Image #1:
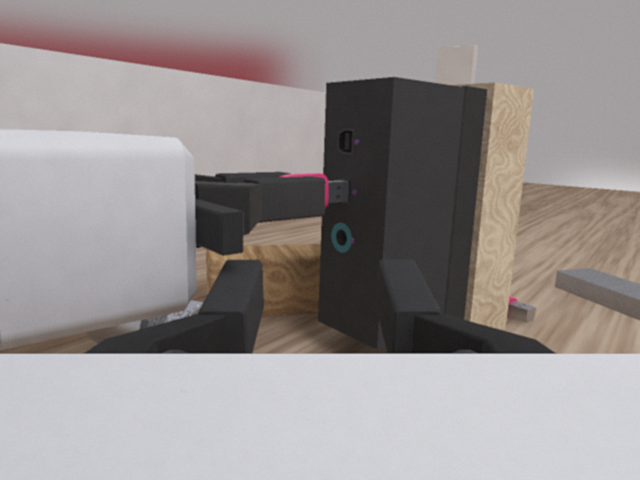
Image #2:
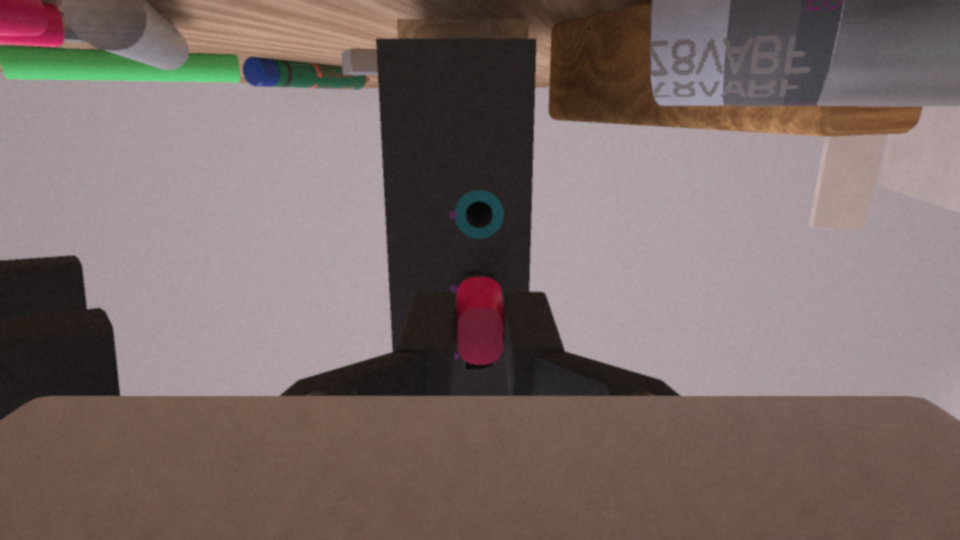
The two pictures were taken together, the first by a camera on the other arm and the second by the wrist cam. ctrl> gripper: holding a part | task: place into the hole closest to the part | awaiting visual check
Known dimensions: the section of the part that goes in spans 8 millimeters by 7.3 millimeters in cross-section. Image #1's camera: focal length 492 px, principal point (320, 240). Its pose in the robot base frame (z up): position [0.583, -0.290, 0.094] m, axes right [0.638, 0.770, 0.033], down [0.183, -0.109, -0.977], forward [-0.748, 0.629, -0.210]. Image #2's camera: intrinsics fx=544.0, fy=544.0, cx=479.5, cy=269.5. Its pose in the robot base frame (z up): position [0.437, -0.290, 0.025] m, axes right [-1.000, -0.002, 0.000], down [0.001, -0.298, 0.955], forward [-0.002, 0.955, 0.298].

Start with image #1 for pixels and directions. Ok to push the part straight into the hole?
Yes. It's lined up and straight, so guide it straight in.
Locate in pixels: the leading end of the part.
(343, 190)
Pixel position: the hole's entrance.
(343, 190)
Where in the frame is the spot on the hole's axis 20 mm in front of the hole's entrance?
(304, 192)
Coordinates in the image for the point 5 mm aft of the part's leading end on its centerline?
(333, 191)
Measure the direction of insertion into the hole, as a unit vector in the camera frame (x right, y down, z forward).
[0.77, -0.11, 0.63]
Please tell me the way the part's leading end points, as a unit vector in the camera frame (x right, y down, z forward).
[0.77, -0.11, 0.62]
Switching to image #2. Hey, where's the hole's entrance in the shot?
(479, 288)
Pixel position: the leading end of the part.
(479, 288)
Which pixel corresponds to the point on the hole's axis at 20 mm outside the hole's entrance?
(479, 317)
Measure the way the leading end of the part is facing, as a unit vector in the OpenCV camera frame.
[-0.01, -0.30, 0.95]
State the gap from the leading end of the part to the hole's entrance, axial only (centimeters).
0.02 cm
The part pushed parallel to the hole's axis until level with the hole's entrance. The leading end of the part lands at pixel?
(479, 288)
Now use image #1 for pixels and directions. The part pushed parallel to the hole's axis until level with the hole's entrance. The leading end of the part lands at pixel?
(343, 190)
